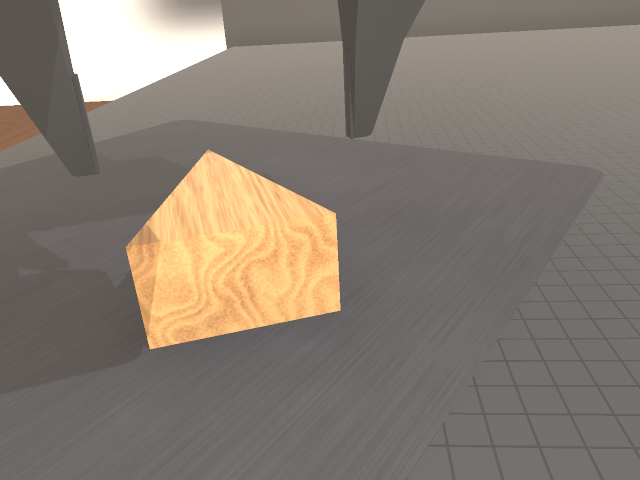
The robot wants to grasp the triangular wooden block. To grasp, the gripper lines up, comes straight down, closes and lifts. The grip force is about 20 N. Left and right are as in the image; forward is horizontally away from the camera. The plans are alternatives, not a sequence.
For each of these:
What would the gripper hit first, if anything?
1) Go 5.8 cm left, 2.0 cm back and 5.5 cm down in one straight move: The triangular wooden block
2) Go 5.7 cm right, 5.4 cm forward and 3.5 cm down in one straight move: The triangular wooden block
